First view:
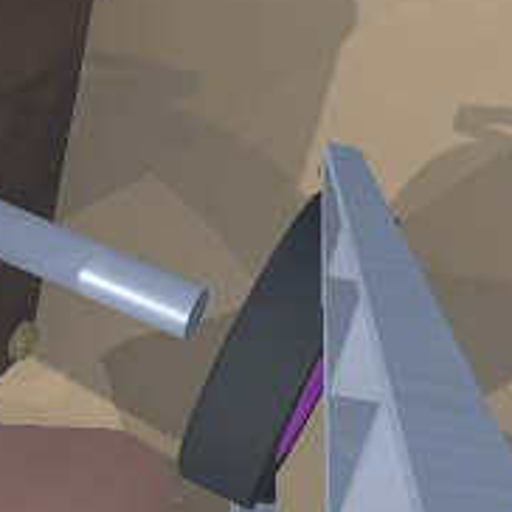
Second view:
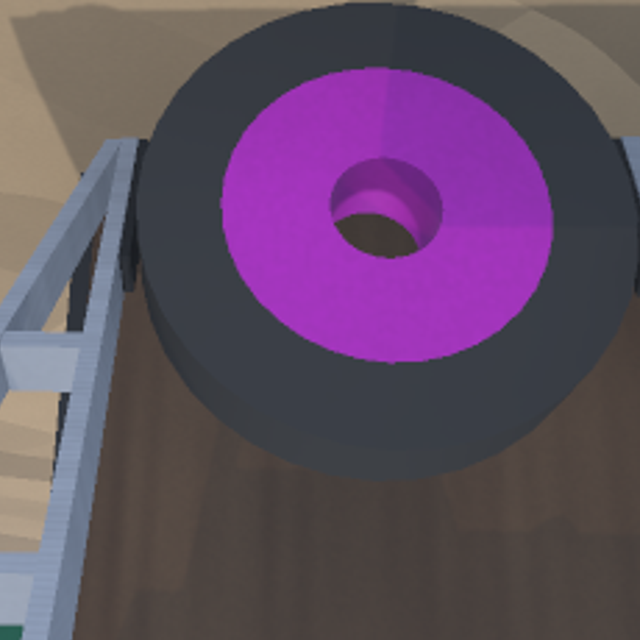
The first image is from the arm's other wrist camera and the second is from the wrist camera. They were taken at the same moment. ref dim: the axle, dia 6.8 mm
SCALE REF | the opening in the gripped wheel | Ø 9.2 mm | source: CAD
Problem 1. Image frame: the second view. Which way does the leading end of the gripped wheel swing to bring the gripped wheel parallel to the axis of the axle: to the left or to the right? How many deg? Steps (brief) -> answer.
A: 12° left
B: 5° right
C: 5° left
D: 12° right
Leading end at [369, 258]
10 mm back along its center line: [386, 206]
If it were straight, that would be at [376, 206]
The difference has a component of 9.8 px to the right
At about 12.51 px/mm, that's 9.8 / 12.51 = 0.8 mm
Its back end leans asin(0.8 / 10) = 5° that way, so its leading end points to the left
Final answer: B
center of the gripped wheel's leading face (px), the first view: [254, 328]
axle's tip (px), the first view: [196, 314]
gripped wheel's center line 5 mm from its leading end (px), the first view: [290, 346]
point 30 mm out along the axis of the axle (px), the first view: [415, 409]
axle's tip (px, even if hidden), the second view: [381, 292]
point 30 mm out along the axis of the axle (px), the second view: [410, 127]
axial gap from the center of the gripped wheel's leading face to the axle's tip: 7.7 mm
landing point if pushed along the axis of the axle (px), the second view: [364, 292]
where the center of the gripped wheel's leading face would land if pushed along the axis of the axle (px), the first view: [198, 304]
